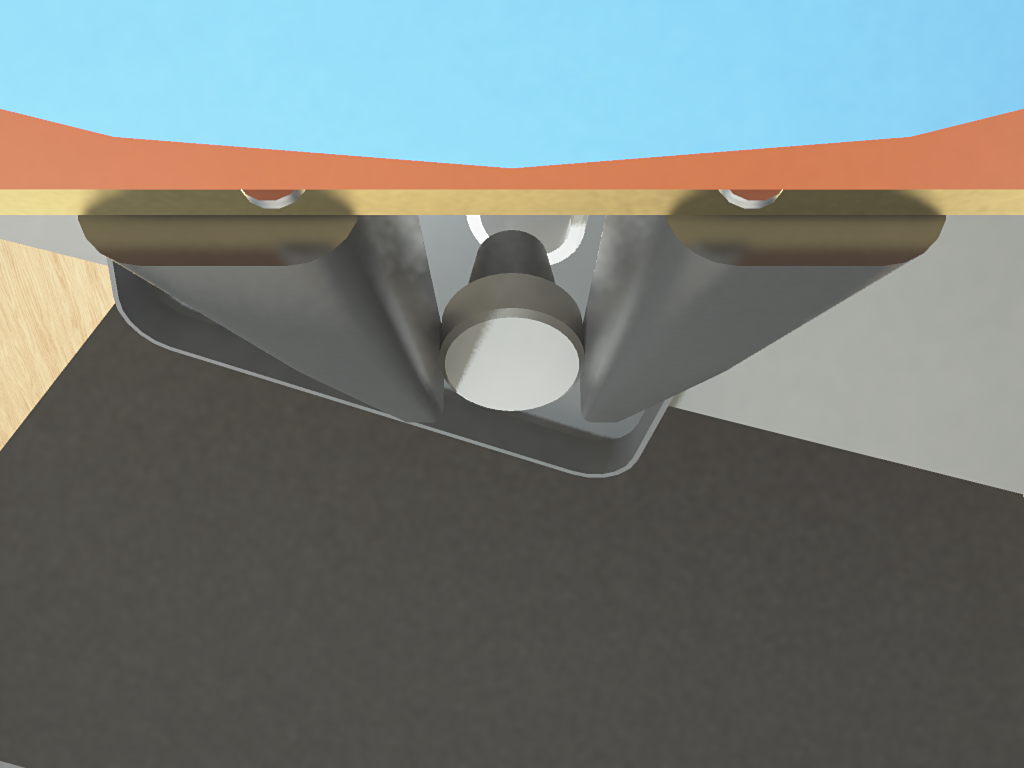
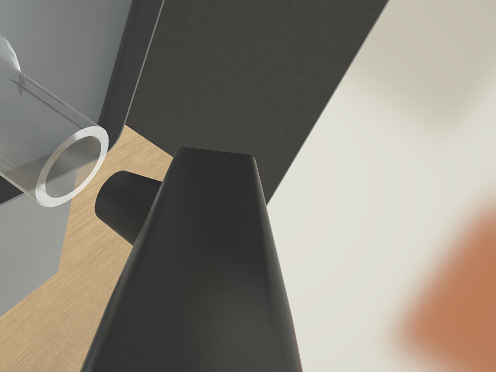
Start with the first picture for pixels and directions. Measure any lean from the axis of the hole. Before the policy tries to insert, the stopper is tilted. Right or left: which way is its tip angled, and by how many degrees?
Left, 12 degrees
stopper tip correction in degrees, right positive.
12
